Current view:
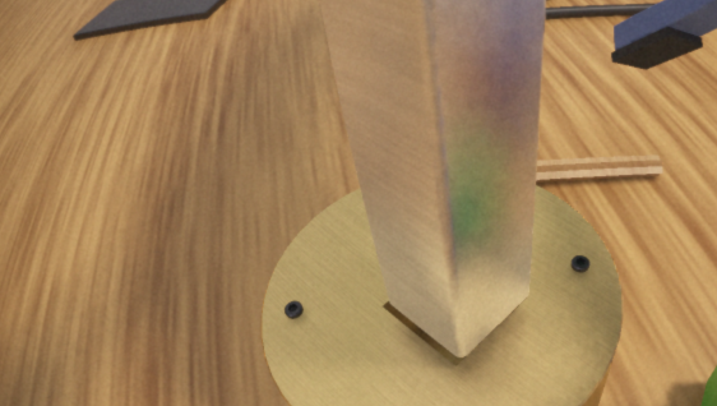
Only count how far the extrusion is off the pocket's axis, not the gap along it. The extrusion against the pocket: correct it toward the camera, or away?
away
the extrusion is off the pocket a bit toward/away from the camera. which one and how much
toward, 1.9 mm
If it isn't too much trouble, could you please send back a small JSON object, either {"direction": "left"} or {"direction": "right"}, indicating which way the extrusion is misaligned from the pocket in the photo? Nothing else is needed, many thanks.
{"direction": "right"}
